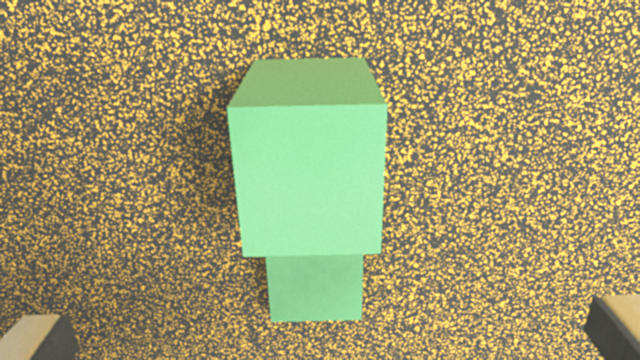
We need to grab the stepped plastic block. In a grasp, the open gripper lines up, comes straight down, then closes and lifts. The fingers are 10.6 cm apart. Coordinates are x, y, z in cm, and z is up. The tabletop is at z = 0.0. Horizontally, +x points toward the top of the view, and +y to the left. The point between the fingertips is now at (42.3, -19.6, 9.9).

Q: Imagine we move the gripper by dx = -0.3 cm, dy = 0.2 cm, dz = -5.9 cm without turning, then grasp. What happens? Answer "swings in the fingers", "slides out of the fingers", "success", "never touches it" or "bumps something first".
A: success

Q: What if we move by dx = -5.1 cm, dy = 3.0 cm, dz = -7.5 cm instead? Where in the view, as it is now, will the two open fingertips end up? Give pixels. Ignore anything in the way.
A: (115, 291) and (379, 282)

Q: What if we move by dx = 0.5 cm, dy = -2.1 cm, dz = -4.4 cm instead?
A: (216, 206) and (584, 193)

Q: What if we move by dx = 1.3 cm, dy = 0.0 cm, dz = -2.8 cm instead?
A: (116, 208) and (539, 193)

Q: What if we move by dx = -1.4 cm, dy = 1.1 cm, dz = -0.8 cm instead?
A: (56, 350) and (506, 335)

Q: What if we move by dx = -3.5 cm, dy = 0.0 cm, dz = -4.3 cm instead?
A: (161, 315) and (489, 304)
